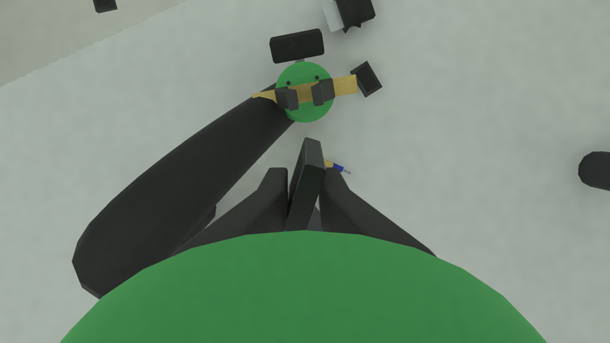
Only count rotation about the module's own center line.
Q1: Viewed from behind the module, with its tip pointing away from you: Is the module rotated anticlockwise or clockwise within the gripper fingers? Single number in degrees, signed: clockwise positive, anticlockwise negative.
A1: 17
